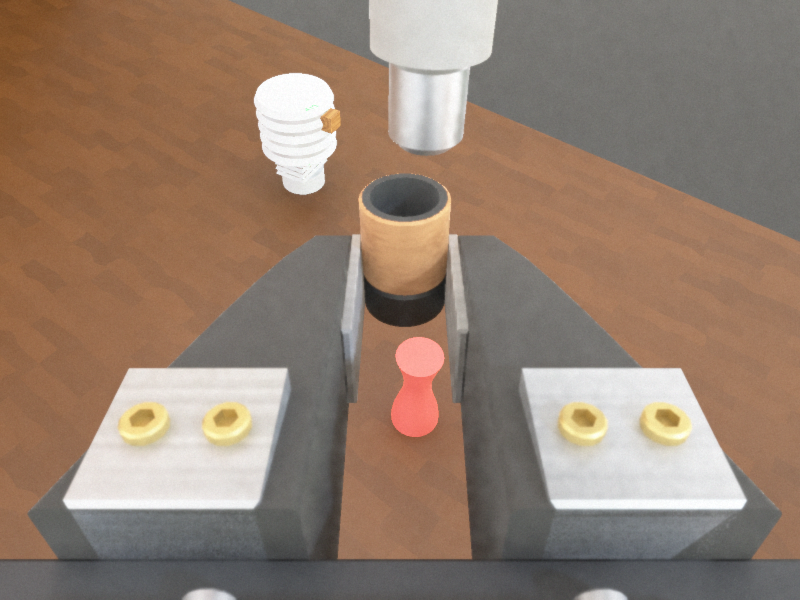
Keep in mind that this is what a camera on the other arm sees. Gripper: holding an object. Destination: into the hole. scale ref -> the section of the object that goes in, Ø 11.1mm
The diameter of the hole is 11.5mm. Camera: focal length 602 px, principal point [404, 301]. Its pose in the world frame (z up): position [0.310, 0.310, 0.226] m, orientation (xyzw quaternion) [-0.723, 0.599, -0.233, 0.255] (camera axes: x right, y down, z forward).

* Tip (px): [425, 143]
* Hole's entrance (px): [404, 196]
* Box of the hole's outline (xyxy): [369, 178, 439, 216]
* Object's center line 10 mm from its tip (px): [428, 77]
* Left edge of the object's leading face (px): [399, 142]
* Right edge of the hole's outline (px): [439, 197]
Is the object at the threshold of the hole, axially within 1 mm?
No
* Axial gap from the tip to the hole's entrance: 10.4 mm
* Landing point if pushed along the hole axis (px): [423, 201]
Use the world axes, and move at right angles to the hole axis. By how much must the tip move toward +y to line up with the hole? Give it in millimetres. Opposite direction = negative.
3.2
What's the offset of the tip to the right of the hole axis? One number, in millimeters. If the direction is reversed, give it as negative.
3.1
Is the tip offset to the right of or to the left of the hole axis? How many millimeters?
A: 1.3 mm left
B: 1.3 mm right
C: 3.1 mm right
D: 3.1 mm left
C
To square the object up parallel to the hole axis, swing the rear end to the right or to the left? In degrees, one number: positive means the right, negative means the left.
-2
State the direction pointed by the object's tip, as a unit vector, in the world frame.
[-0.15, -0.03, -0.99]
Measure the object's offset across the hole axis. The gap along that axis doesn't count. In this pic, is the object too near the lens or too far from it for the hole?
Too near
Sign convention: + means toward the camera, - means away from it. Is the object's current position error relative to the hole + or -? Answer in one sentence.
The error is +.
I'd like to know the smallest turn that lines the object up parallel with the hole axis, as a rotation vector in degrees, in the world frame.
[-1, -2, 0]
